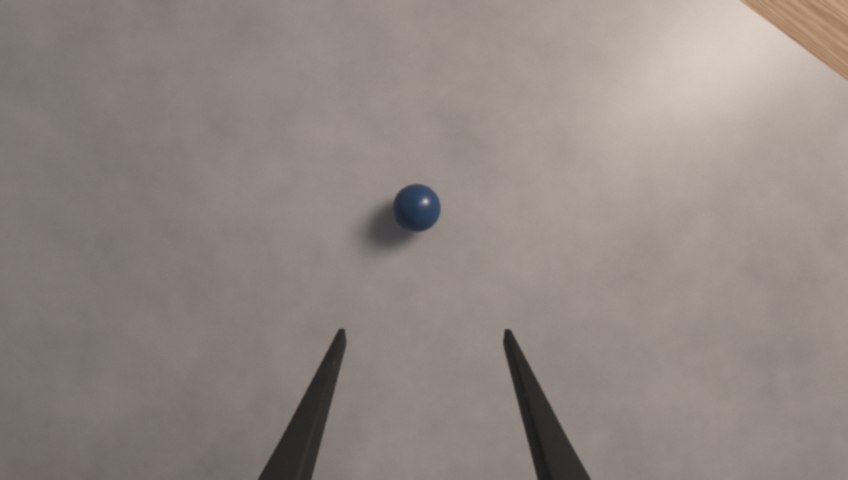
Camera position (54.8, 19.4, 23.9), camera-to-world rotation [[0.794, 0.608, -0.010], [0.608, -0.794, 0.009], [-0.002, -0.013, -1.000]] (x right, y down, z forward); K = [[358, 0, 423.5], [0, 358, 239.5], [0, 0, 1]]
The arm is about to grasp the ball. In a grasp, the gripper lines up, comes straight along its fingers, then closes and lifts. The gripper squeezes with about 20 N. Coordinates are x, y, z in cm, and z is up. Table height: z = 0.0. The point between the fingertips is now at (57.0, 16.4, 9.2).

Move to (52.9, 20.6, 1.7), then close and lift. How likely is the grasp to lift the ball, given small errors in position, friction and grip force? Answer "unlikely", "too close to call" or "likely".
likely
